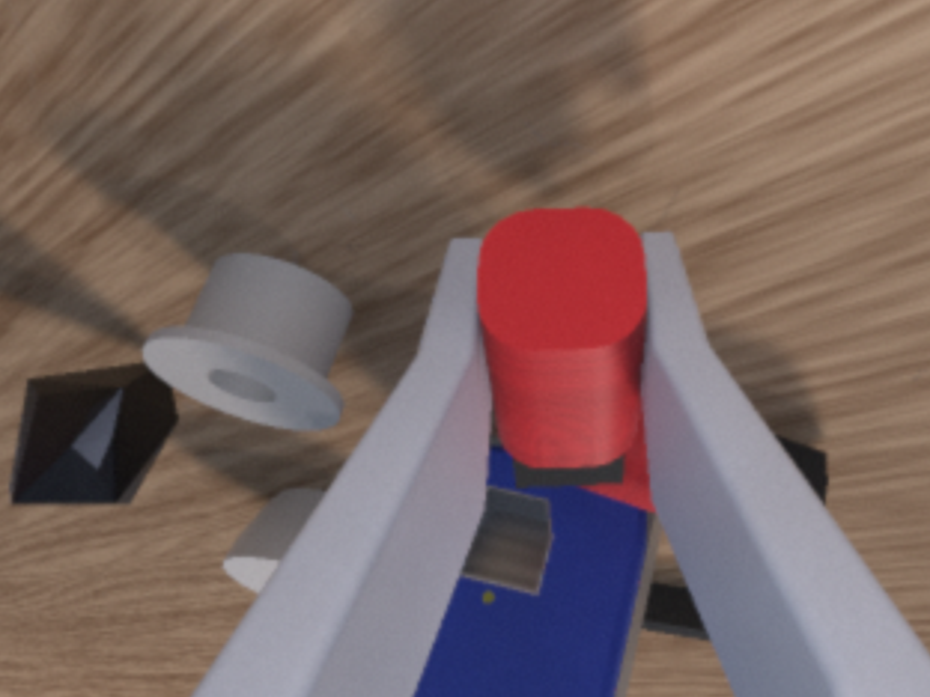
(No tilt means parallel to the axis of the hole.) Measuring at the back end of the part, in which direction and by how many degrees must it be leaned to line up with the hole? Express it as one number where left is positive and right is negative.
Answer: +2°

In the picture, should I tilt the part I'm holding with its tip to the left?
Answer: No

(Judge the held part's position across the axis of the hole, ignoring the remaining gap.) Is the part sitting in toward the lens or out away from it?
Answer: in

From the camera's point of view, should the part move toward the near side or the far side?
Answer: Toward the far side.

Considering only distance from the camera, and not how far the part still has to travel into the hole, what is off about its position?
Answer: It is too close to the camera

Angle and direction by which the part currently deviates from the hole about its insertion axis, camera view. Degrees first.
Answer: 16° counterclockwise

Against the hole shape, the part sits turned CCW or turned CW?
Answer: CCW

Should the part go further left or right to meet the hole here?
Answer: left

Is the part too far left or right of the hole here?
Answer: right

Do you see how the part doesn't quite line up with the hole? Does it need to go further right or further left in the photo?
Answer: It needs to go further left.
